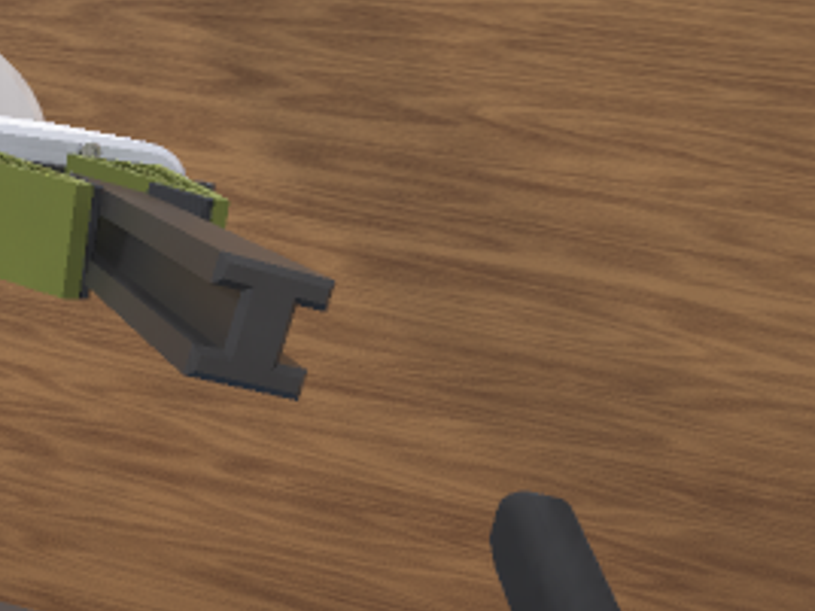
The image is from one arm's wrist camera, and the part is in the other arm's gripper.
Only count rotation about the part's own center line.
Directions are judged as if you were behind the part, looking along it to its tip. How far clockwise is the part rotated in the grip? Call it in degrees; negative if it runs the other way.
-8

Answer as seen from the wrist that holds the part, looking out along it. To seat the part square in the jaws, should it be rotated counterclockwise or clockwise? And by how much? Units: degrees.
clockwise, 8 degrees

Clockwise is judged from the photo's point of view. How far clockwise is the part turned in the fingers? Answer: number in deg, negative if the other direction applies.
+8

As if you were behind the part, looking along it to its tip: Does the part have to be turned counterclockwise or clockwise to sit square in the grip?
clockwise
